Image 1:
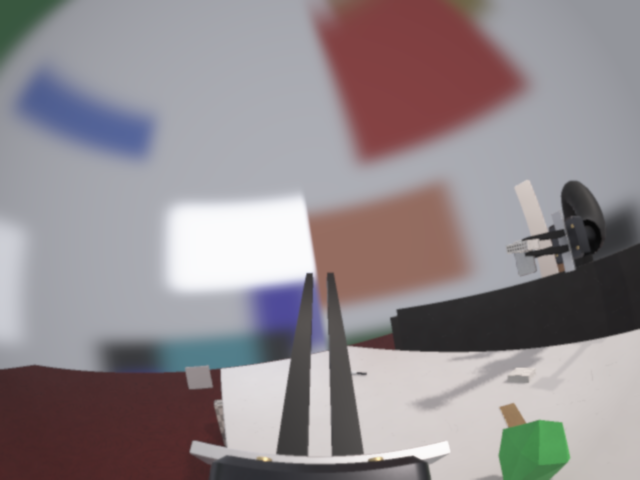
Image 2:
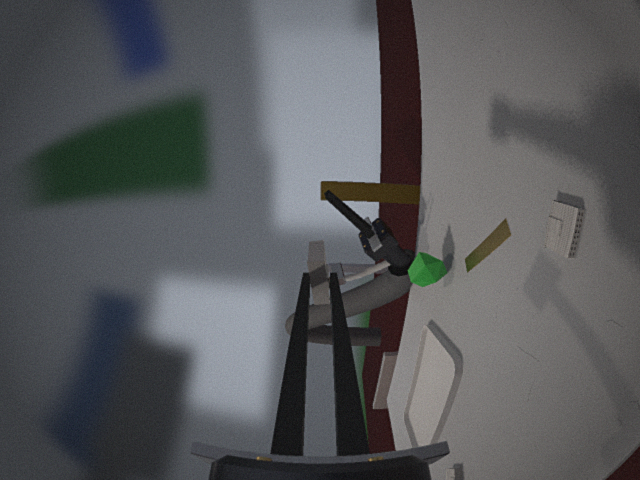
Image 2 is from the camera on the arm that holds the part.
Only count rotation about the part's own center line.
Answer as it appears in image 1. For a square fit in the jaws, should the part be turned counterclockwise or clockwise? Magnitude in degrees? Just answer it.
counterclockwise, 6°
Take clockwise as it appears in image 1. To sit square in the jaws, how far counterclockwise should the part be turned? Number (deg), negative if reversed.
6
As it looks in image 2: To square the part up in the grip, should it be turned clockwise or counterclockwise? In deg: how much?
clockwise, 6°
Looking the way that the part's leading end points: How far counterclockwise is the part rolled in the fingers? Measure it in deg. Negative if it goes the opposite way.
6
